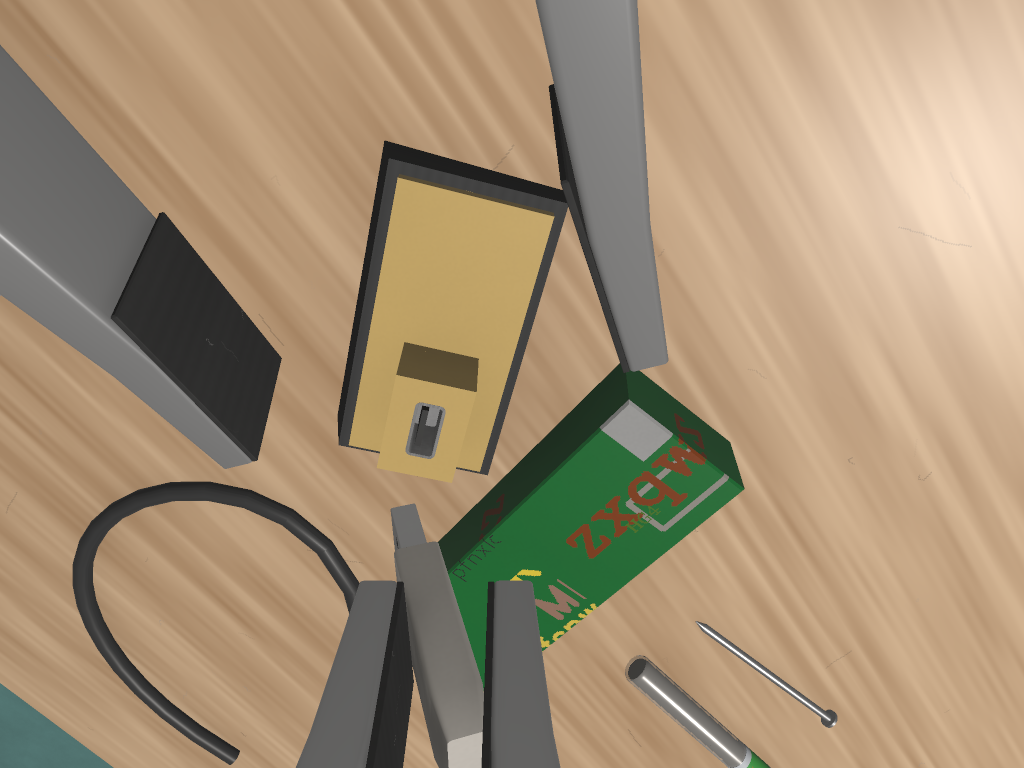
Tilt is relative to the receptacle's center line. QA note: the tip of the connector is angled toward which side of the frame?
Left
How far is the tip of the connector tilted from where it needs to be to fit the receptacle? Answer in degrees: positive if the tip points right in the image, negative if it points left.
-18°
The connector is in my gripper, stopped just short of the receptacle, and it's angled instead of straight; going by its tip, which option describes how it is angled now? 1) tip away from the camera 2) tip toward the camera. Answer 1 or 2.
2
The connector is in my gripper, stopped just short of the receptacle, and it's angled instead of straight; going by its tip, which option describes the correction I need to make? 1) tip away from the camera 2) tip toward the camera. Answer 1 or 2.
1
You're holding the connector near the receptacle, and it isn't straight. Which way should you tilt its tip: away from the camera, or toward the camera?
away
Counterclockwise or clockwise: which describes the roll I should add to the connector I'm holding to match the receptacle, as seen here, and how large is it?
Clockwise, 14°.
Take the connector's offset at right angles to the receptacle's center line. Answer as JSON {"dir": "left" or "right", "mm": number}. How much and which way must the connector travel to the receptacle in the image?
{"dir": "right", "mm": 0.8}
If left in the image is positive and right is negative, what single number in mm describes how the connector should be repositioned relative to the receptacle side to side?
-0.8 mm
